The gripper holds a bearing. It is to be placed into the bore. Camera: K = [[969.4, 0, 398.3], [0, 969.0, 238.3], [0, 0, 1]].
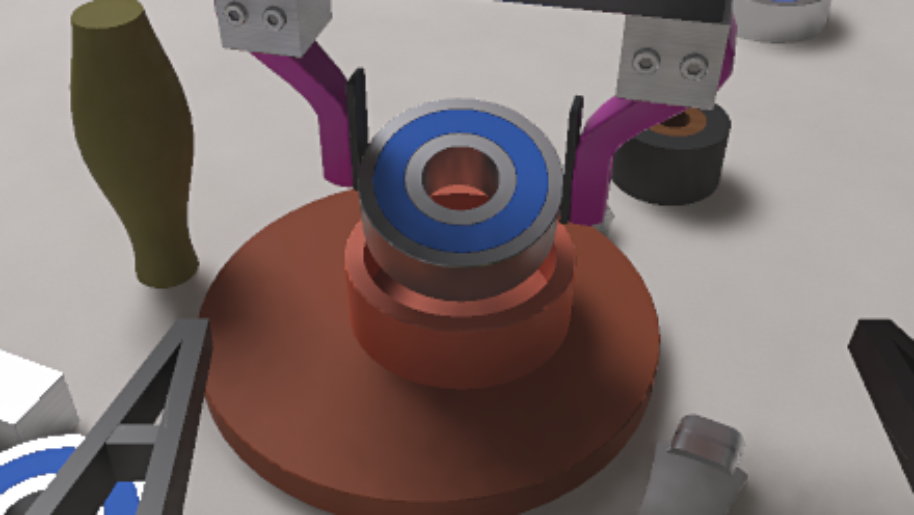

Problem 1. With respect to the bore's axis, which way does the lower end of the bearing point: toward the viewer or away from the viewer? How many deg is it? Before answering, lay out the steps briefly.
If it were straight, the bearing would be seen about 53° from end-on
It's seen about 33° from end-on
Its top leans 53 - 33 = 20° toward the viewer, so its lower end points away from the viewer
Answer: away, 20°
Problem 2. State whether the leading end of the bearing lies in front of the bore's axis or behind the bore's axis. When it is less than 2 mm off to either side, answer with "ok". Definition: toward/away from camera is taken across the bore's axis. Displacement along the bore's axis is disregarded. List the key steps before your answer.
Lower end at (459, 215), bore at (459, 250)
Gap along the axis ≈ 10.1 mm
Pushed straight in, it lands at (458, 250)
Its miss has a component of 0.7 px toward the viewer
Scale that way ≈ 2.79 px/mm
Offset = 0.7 / 2.79 = 0.3 mm
Answer: ok
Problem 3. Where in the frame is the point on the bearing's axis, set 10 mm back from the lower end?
(460, 190)
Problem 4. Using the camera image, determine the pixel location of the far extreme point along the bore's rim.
(460, 193)
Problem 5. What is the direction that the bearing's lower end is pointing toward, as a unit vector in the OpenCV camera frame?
[0.03, 0.52, 0.86]
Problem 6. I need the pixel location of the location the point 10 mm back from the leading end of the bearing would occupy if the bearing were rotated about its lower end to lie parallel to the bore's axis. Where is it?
(459, 178)
